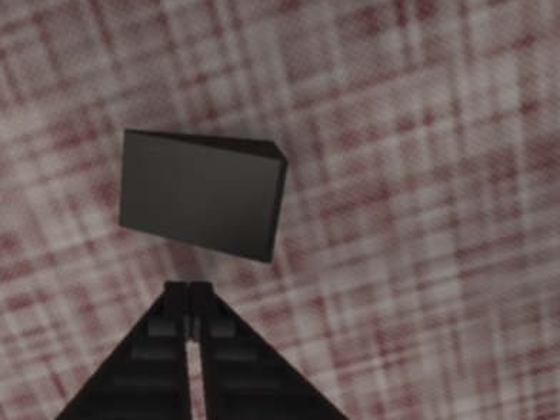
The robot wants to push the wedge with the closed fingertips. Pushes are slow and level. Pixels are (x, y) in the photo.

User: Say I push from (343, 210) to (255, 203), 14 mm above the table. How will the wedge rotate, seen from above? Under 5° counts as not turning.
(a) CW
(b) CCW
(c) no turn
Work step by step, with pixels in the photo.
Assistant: In the photo, it goes mostly left.
The center of mass is at (214, 192). Projected to the push's height, it's at (216, 200).
The push's line passes through the center of mass.
Pushing left, through the center of mass, slides it with almost no turn.
Answer: c
